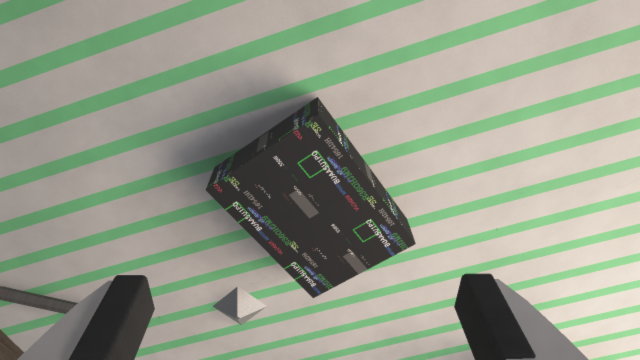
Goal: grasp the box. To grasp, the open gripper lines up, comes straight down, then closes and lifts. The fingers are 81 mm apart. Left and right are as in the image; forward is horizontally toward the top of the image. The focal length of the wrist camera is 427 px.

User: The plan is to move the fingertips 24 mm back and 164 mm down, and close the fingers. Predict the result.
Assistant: It slips out as the fingers close.

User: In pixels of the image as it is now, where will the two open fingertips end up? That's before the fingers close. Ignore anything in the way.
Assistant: [242, 128] and [371, 129]
